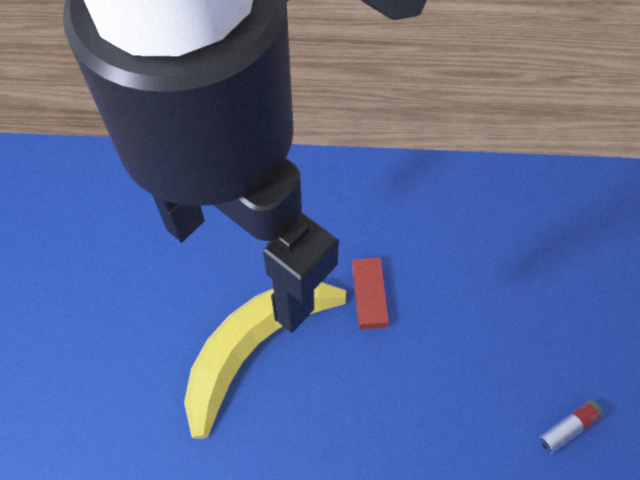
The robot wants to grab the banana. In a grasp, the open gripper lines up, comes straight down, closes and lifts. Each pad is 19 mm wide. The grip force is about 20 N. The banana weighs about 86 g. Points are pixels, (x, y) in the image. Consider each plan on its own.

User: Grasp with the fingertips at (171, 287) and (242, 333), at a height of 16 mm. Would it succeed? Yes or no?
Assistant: No

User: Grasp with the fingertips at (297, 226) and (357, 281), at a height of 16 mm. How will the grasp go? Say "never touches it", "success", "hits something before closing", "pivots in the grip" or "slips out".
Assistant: never touches it

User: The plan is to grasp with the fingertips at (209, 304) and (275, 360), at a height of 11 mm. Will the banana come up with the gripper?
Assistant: Yes

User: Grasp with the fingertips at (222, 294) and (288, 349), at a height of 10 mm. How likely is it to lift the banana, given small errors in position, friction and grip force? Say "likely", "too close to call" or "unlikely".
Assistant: likely

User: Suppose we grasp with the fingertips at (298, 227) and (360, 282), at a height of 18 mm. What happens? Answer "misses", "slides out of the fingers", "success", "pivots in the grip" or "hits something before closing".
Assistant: misses
